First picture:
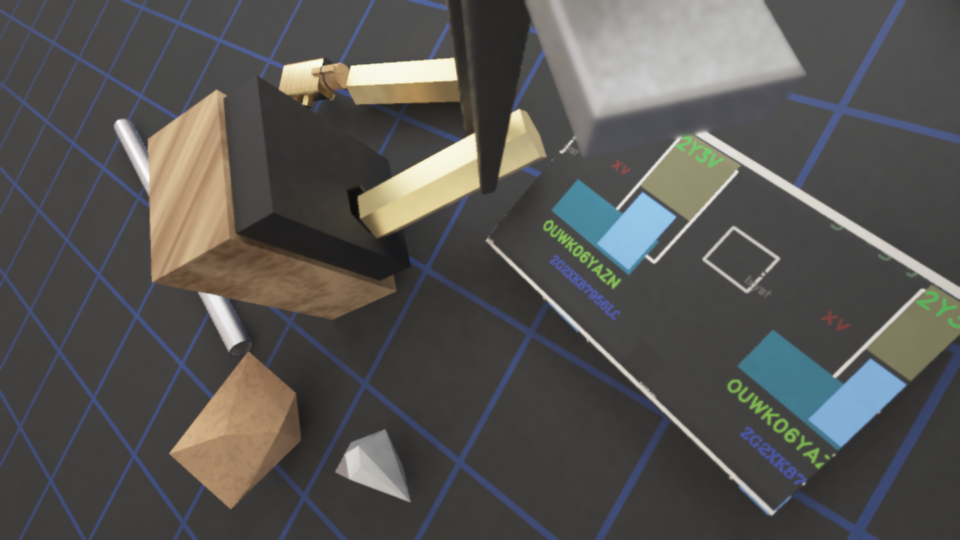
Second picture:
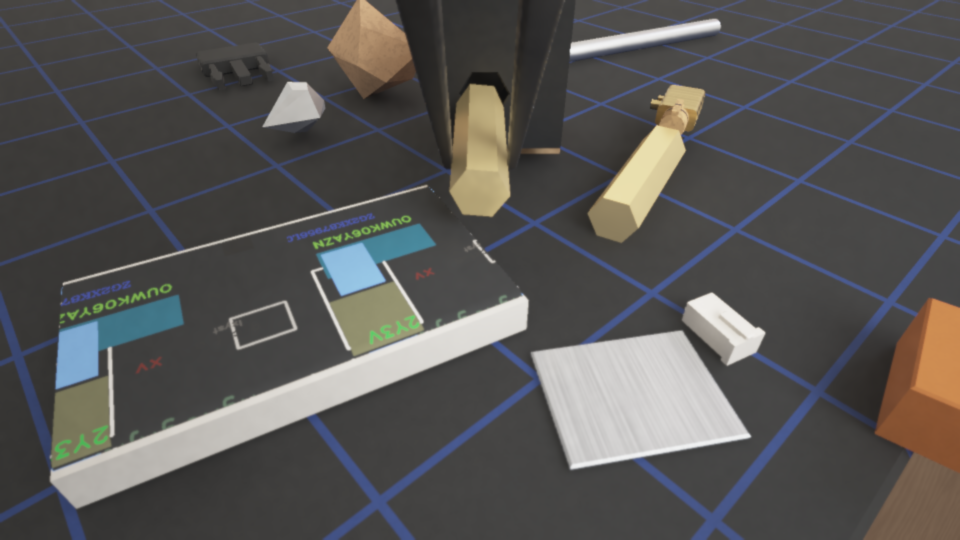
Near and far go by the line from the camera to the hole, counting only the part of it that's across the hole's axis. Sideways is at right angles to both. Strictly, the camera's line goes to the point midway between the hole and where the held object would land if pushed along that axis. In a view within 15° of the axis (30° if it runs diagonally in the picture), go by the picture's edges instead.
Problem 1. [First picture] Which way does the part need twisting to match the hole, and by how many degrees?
Counterclockwise, 5.2°

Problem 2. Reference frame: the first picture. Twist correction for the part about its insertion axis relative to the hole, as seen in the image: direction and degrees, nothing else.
counterclockwise 5.2°

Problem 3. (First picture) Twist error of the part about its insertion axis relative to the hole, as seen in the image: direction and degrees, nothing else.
clockwise 5.2°

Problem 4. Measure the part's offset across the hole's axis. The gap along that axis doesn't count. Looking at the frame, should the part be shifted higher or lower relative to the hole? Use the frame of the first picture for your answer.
Higher

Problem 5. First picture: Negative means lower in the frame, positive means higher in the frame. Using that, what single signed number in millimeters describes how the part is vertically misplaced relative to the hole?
-3.3 mm

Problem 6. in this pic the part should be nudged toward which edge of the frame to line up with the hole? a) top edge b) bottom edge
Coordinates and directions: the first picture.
a

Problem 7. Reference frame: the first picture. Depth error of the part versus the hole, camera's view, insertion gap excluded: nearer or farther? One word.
farther
